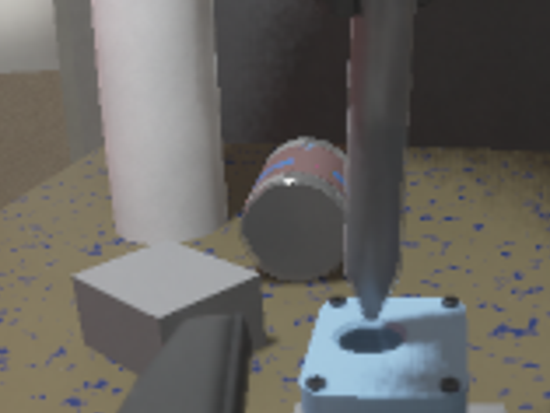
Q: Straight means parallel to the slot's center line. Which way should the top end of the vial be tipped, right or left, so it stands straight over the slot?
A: It should be tipped left.
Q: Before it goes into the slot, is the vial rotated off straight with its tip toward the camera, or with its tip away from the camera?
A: It's rotated with its tip toward the camera.
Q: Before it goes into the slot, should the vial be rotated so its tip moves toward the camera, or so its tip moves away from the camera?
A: It should be rotated so its tip moves away from the camera.
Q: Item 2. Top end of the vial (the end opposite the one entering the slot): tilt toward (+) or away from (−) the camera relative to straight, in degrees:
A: -8°
